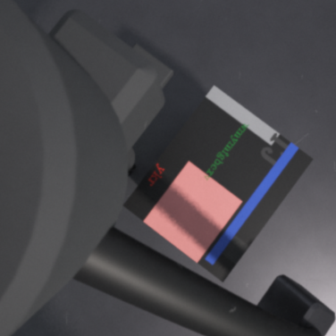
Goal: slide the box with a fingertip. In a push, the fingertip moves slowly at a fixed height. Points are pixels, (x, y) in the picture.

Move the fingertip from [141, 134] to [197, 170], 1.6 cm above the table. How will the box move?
It slides along with almost no turn.
